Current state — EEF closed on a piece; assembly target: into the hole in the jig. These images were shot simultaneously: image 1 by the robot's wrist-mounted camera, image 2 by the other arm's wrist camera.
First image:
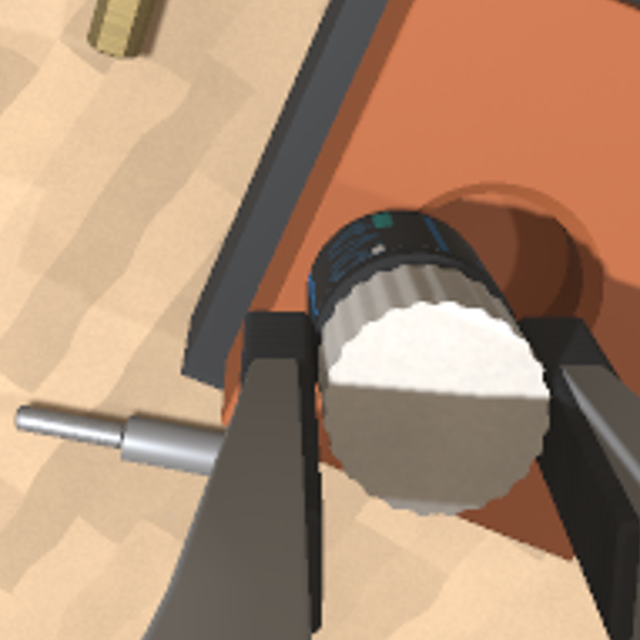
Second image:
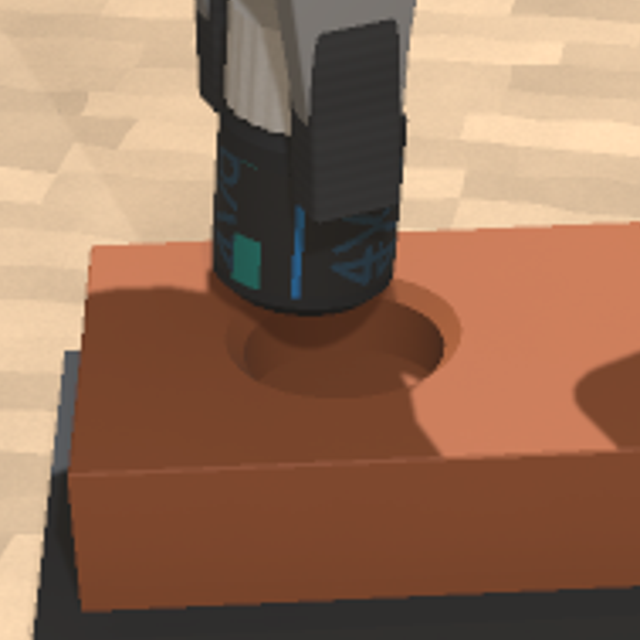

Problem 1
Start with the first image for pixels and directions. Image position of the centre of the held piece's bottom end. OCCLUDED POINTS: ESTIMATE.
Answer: [394, 292]
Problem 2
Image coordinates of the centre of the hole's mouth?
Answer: [489, 289]
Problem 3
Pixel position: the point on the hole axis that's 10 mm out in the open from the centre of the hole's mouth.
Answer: [505, 324]
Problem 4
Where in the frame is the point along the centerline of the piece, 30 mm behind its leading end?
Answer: [428, 387]
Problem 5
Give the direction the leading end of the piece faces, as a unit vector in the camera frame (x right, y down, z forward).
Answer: [0.06, -0.14, 0.99]
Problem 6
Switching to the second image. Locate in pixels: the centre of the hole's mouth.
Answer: [343, 333]
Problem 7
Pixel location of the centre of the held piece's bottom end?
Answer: [301, 279]
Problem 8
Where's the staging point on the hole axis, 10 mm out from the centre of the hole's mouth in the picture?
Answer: [340, 258]
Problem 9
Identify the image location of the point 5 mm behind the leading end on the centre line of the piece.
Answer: [304, 242]
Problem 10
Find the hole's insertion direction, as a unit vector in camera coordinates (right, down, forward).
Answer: [0.03, 0.85, 0.53]
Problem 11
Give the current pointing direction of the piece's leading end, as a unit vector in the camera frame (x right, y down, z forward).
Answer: [-0.07, 0.87, 0.49]
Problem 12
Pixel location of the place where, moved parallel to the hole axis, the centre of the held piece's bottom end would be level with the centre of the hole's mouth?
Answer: [302, 287]
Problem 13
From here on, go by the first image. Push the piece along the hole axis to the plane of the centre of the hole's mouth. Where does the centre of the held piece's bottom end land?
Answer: [393, 289]
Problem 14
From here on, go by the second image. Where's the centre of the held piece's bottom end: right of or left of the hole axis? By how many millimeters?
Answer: left, 4.6 mm
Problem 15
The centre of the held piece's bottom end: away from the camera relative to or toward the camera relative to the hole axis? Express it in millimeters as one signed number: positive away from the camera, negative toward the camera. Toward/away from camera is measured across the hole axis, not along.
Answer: +10.7
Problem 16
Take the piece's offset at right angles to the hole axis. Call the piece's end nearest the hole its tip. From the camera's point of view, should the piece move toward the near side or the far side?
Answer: Toward the near side.
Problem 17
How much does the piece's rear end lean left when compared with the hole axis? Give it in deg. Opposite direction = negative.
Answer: -6
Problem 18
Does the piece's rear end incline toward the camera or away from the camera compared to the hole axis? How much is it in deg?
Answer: away, 2°
